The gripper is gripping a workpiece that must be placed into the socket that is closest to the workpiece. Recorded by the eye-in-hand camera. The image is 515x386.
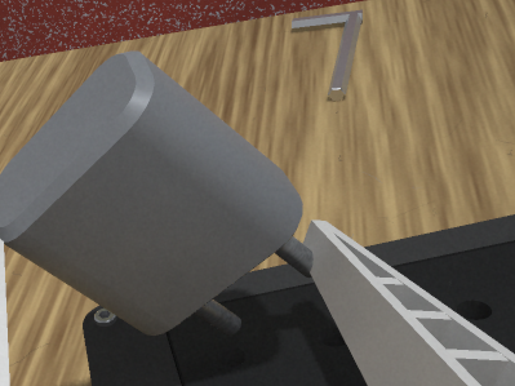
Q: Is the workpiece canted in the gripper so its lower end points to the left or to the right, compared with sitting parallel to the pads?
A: right
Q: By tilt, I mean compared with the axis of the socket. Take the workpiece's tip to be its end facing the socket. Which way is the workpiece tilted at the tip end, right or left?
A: Right
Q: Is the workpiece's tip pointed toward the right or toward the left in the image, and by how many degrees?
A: Toward the right, 32.3°
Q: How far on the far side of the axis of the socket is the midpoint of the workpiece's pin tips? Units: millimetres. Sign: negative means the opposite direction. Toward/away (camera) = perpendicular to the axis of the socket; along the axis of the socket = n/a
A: 4
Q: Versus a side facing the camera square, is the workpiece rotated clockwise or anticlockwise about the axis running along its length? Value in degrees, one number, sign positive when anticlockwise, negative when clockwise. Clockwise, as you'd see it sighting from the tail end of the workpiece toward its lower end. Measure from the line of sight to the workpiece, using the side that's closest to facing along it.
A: -19.2
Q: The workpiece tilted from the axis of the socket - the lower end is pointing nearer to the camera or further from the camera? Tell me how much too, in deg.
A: 12.1° further
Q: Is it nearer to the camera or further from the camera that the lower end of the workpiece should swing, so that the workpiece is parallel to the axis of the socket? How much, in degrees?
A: 12.1° nearer
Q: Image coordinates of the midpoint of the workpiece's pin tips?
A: [272, 298]
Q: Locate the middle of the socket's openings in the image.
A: [281, 347]
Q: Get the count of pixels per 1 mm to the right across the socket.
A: 5.6
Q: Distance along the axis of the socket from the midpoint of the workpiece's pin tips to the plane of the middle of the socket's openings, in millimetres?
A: 9 mm
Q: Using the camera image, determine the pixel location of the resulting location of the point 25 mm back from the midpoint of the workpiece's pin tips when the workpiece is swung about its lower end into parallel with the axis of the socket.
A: [261, 192]
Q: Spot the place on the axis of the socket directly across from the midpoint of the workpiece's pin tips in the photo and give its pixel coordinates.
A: [278, 313]
